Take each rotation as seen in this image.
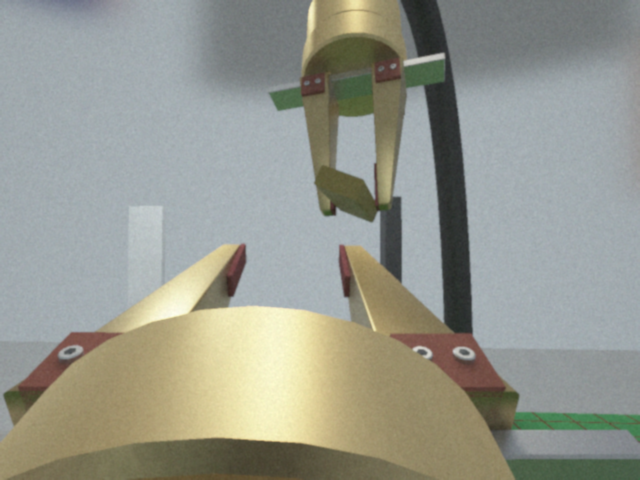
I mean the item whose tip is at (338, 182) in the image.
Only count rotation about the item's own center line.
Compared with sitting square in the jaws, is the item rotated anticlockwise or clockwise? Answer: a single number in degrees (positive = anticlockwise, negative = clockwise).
-27

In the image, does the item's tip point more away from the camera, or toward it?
Toward

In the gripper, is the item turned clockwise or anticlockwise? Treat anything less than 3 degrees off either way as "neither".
Clockwise
